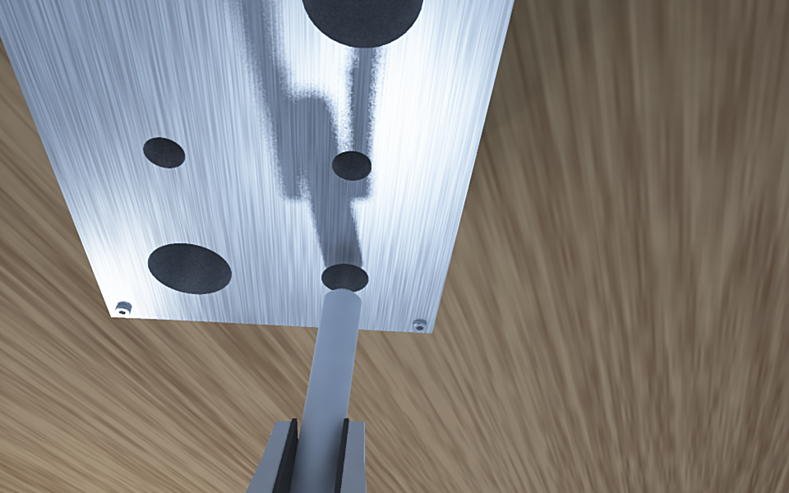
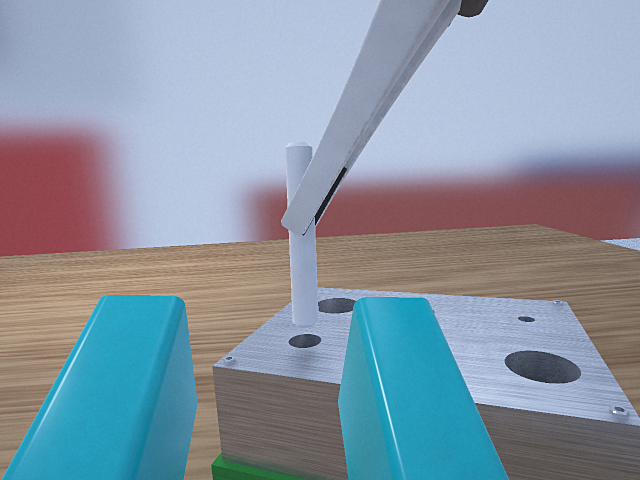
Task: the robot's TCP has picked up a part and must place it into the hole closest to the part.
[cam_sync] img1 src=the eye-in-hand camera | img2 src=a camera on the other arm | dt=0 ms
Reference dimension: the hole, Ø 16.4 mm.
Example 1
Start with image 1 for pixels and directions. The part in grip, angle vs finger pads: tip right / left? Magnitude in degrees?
right, 4°
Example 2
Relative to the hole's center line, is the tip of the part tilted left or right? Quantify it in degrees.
right, 4°
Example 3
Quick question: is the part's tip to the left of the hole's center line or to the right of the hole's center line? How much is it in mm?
left, 0.1 mm
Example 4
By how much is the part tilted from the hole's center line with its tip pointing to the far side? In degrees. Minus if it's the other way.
-1
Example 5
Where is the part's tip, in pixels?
(343, 296)
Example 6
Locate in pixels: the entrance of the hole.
(345, 278)
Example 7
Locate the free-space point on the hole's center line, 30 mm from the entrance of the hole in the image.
(340, 353)
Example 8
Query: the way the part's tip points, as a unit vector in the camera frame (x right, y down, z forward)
[0.08, -0.77, 0.64]
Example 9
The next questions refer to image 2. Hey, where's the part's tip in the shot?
(305, 325)
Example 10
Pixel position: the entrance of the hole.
(305, 340)
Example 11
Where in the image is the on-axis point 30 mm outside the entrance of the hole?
(301, 282)
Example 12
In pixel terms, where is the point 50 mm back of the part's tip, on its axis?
(301, 224)
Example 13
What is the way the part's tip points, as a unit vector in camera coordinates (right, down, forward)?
[0.04, 0.99, 0.11]
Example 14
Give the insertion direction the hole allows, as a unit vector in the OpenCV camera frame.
[0.05, 0.98, 0.19]
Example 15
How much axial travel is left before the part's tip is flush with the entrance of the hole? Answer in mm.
8.3 mm
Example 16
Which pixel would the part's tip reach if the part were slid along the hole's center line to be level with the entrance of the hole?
(306, 340)
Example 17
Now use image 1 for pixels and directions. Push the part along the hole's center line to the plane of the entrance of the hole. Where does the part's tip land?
(344, 277)
